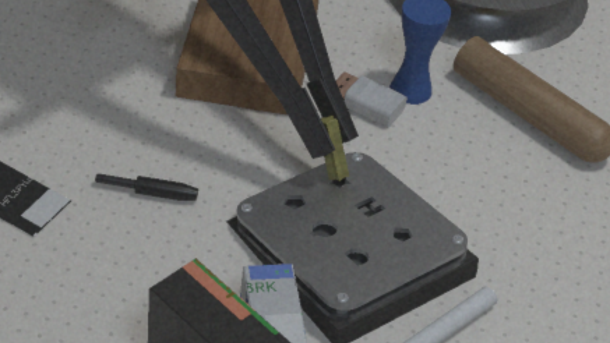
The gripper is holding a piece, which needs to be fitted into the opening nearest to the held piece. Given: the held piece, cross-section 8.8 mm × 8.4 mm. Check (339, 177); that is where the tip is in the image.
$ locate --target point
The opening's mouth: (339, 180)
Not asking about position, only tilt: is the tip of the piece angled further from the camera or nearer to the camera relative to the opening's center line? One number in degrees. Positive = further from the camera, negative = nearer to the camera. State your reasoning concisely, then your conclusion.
Tip at (339, 177)
20 mm back along its center line: (330, 135)
If it were straight, that would be at (340, 139)
The difference has a component of 6.4 px further from the camera
At about 1.46 px/mm, that's 6.4 / 1.46 = 4.4 mm
Its tail end leans asin(4.4 / 20) = 13° that way, so its tip points nearer to the camera
=> -13

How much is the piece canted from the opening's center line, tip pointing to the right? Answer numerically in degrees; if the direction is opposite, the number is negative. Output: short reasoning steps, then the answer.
Tip at (339, 177)
20 mm back along its center line: (330, 135)
If it were straight, that would be at (340, 139)
The difference has a component of 10.5 px to the left
At about 2.4 px/mm, that's 10.5 / 2.4 = 4.4 mm
Its tail end leans asin(4.4 / 20) = 13° that way, so its tip points to the right
=> 13

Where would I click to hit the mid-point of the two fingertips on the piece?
(335, 147)

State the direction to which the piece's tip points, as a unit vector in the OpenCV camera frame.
[0.24, 0.89, 0.39]

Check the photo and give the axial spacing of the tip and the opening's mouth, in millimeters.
2.2

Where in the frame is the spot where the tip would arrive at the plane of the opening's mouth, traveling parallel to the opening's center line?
(339, 180)

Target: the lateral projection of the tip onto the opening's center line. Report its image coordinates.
(339, 177)
